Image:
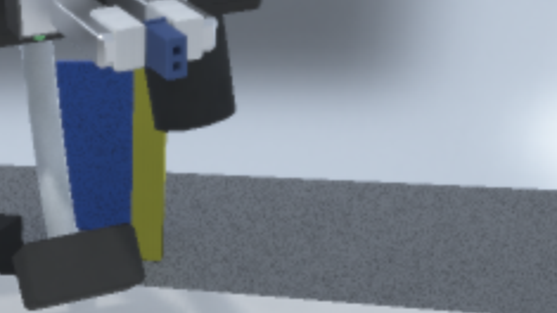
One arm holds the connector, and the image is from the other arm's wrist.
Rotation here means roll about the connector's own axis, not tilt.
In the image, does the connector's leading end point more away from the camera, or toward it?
Toward
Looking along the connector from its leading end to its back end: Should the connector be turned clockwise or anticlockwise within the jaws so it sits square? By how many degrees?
Clockwise, 2°
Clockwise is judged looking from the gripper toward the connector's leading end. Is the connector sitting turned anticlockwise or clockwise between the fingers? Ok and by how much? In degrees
Clockwise, 2°
